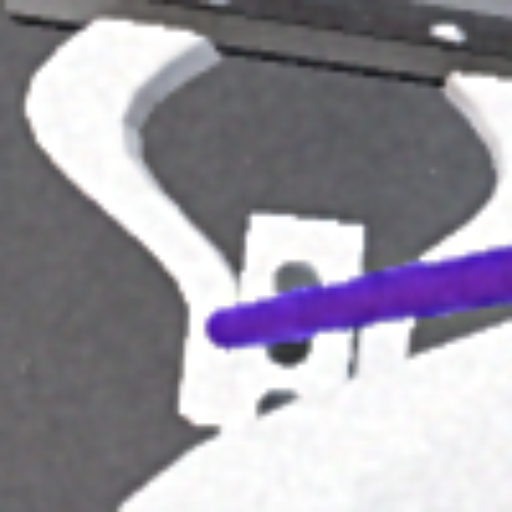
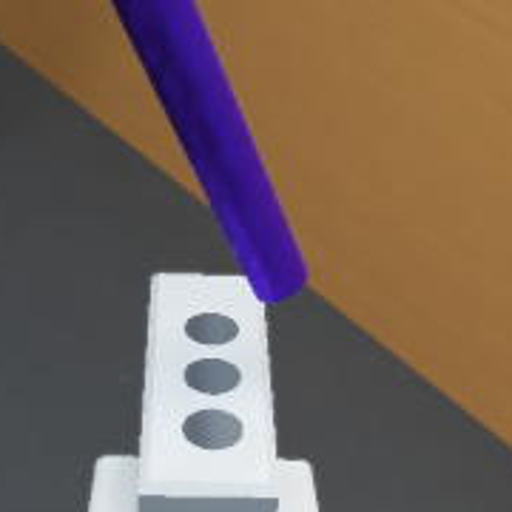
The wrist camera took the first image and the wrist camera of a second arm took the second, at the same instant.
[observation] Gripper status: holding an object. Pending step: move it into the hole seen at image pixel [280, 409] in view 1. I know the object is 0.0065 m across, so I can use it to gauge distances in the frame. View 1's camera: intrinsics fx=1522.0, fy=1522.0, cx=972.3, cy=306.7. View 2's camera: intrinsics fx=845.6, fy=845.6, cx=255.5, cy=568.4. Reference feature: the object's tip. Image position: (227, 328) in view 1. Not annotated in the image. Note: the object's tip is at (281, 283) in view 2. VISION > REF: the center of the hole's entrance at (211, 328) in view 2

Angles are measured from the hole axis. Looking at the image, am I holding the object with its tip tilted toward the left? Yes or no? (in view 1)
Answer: Yes

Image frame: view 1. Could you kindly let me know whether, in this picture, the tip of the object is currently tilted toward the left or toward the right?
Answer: The tip is tilted toward the left.

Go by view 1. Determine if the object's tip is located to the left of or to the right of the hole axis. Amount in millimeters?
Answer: left, 6.9 mm

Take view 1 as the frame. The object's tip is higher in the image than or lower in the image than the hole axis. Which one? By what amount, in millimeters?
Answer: higher, 10.0 mm

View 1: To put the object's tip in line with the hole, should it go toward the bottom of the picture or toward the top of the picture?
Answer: down
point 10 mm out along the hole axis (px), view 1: (277, 403)
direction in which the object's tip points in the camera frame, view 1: [-0.75, 0.09, 0.66]
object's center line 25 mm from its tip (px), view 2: (179, 59)
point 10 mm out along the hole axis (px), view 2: (213, 258)
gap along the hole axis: 13.1 mm
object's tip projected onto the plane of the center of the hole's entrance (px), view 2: (271, 377)
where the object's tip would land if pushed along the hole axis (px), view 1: (234, 340)
